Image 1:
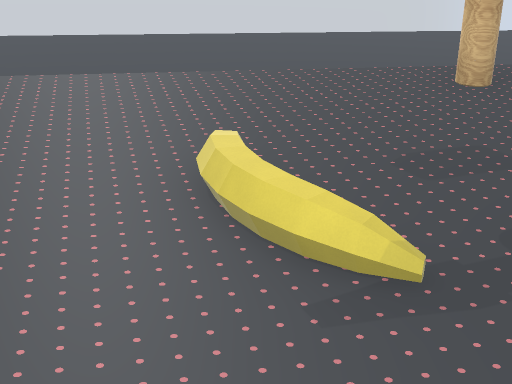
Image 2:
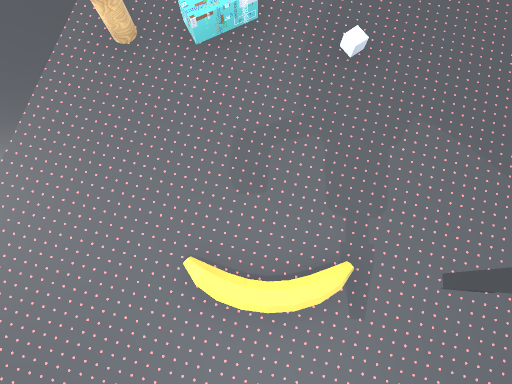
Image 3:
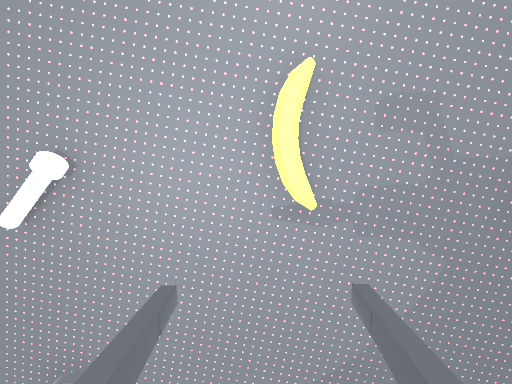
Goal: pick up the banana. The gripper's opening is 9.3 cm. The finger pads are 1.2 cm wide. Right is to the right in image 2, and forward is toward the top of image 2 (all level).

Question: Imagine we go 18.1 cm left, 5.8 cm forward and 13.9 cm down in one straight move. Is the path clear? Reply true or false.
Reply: true
